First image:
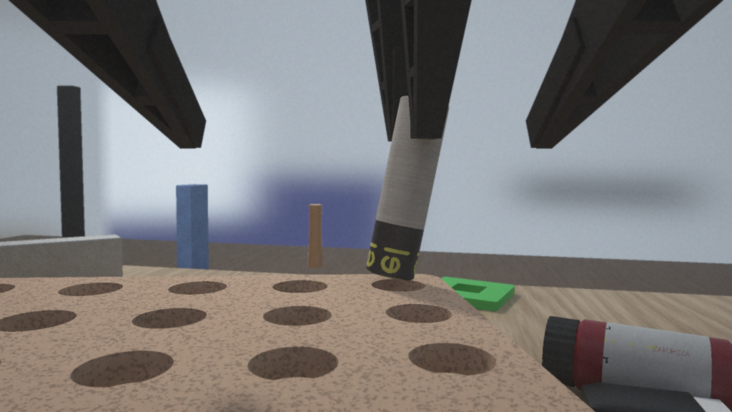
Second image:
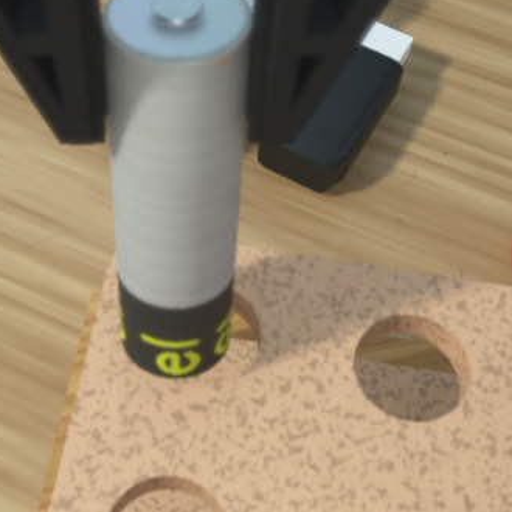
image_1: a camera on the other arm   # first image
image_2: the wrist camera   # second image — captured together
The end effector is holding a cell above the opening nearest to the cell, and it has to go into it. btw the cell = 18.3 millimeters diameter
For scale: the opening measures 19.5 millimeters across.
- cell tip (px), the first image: (389, 274)
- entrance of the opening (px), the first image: (398, 285)
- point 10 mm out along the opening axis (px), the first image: (398, 257)
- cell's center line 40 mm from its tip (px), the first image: (411, 168)
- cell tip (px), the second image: (175, 335)
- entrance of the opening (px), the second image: (204, 333)
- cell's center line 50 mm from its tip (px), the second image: (176, 108)
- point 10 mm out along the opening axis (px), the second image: (205, 307)
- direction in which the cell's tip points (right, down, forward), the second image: [0.00, 0.65, 0.76]
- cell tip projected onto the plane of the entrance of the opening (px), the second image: (175, 342)
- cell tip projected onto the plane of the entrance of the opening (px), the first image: (389, 282)
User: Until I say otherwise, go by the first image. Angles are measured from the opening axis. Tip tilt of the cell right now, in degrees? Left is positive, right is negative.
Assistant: +11°
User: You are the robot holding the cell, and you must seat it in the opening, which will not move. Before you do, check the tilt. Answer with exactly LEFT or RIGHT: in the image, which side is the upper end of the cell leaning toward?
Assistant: RIGHT
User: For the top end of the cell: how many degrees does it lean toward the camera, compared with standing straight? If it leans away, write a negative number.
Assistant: -4°
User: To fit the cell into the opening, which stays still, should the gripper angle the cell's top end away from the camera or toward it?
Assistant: Angle the top end 4 degrees toward the camera.
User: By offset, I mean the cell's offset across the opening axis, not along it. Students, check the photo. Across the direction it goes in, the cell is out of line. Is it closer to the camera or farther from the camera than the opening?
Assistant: Farther
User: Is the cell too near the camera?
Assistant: No
